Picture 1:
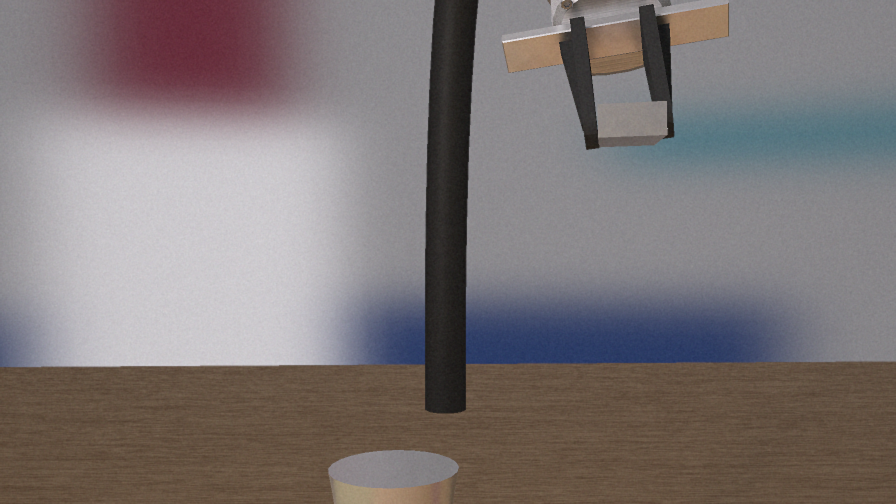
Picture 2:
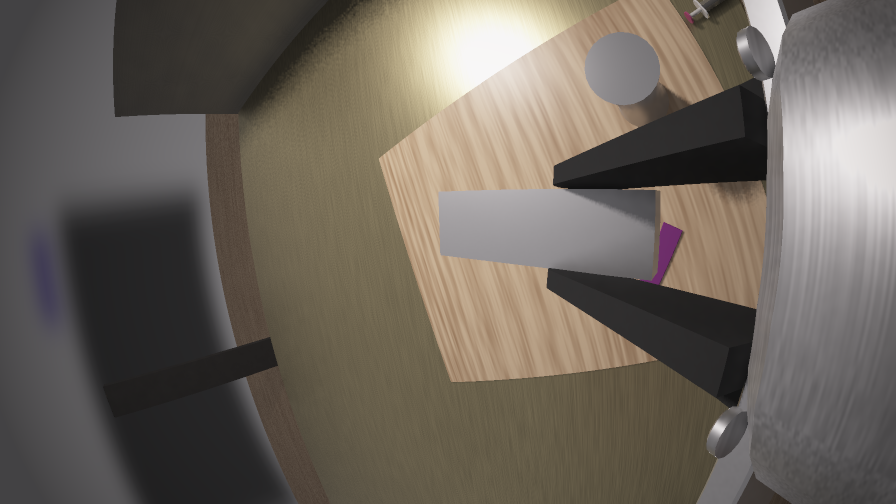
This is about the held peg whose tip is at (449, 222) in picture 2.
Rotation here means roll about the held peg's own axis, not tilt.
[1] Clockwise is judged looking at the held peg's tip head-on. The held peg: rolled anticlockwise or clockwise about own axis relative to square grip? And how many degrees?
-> 6° clockwise
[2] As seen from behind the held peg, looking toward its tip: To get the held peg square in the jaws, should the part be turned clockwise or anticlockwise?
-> Clockwise
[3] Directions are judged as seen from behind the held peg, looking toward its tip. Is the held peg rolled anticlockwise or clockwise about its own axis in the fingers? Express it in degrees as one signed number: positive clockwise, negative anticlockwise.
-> -6
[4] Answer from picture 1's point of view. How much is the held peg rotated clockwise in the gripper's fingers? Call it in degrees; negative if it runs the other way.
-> 6
